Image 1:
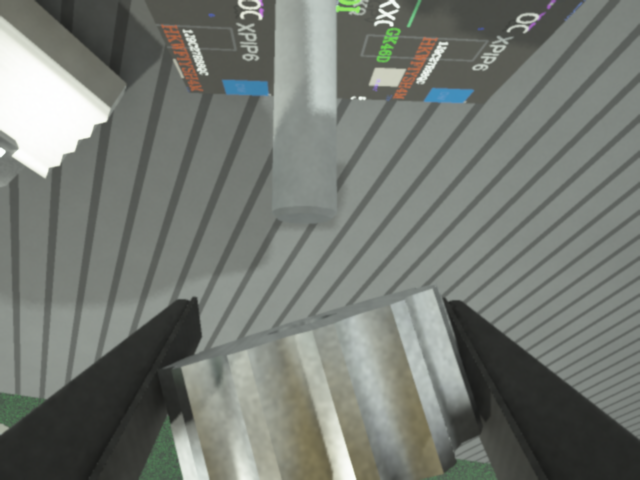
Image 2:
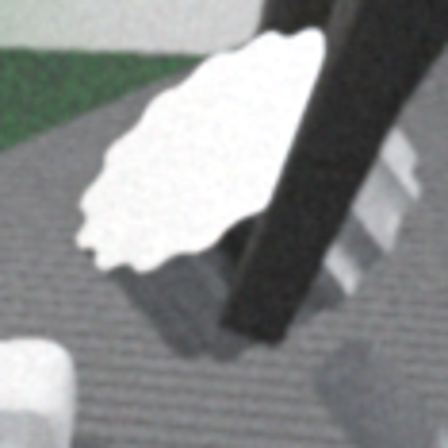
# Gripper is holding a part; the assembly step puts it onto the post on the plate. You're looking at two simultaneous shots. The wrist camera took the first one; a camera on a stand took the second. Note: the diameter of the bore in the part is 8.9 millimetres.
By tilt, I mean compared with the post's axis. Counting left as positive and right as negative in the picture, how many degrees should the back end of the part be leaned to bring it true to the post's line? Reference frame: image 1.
17°
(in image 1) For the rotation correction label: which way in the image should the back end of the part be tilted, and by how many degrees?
Left, 17°
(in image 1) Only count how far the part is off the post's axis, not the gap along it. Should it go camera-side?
No.
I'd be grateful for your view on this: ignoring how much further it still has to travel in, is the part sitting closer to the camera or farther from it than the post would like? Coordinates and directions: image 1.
closer
